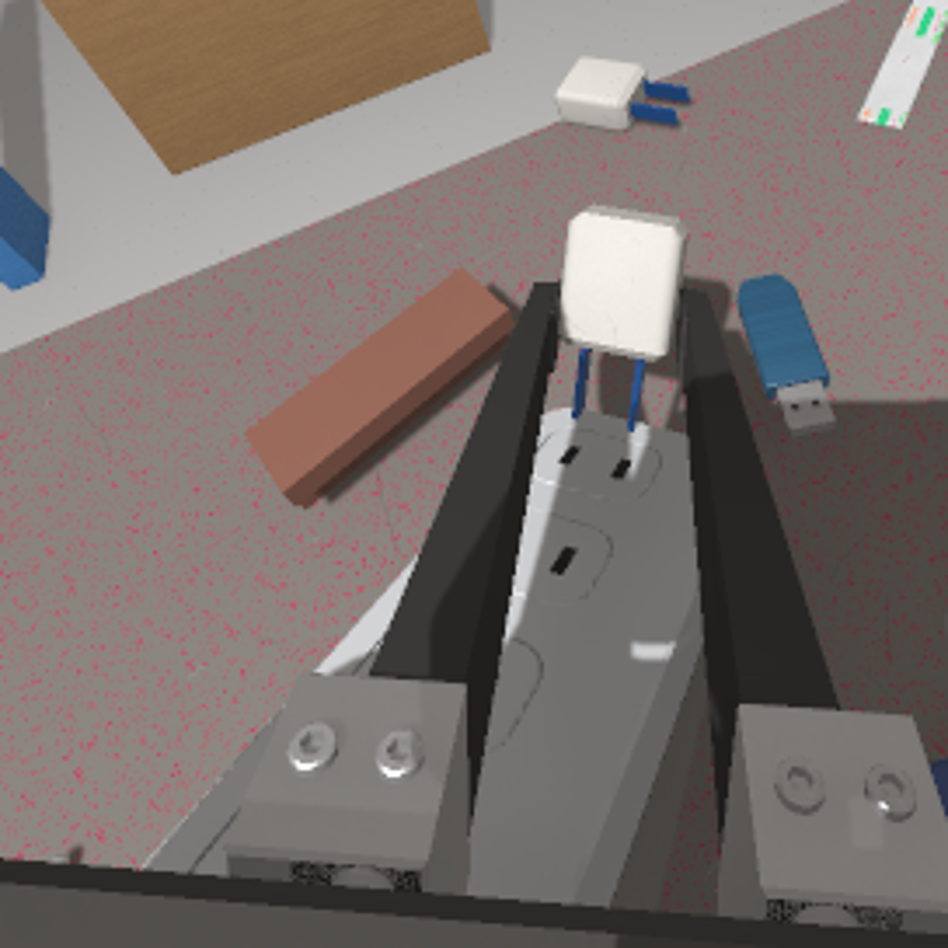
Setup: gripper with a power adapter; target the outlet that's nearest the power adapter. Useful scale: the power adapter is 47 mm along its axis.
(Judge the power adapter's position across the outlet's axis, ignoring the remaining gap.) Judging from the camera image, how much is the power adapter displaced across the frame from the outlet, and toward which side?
2 mm toward the right

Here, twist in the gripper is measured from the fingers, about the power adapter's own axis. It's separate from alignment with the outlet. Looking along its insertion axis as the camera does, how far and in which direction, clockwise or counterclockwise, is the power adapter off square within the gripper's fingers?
It's 11° clockwise off square in the fingers.

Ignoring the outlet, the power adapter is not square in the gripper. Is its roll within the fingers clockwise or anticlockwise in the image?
Clockwise

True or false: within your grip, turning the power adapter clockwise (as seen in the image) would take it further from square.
True

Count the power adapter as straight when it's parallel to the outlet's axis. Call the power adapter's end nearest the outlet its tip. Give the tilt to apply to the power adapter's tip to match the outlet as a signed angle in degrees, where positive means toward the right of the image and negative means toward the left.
+5°

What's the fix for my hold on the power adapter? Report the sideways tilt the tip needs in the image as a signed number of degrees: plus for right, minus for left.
5°

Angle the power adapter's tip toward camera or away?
away

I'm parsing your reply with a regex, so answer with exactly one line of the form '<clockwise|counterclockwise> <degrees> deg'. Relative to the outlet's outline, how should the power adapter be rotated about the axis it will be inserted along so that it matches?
clockwise 9 deg

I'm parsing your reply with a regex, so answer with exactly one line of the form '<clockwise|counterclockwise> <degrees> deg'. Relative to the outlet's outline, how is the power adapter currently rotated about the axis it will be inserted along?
counterclockwise 9 deg

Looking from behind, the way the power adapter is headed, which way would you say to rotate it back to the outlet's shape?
Clockwise.
